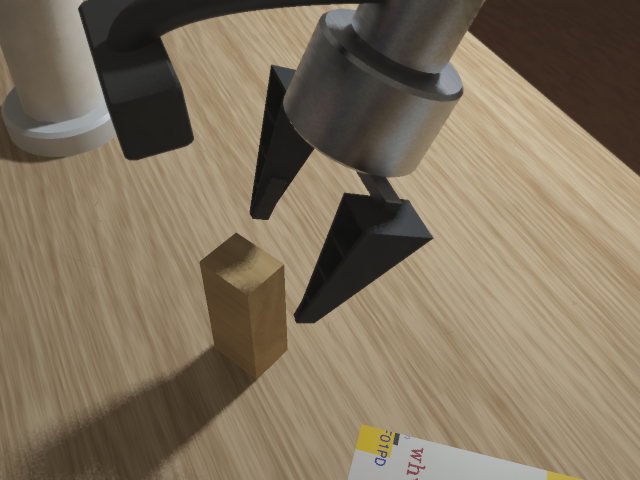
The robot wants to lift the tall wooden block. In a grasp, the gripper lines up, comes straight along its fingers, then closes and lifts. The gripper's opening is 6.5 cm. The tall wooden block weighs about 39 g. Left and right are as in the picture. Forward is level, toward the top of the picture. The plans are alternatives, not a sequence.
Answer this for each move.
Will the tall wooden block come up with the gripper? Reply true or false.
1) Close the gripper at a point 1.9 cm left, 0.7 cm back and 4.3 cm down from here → true
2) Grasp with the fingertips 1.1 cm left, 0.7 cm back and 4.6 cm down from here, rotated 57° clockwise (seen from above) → true
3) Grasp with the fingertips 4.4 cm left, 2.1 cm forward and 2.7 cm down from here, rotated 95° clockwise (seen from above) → false
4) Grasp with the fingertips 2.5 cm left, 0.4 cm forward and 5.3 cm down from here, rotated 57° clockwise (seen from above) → true
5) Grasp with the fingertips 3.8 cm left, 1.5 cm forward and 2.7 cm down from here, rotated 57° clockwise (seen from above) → true
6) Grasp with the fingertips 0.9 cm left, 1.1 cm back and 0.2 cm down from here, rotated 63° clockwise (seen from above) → true
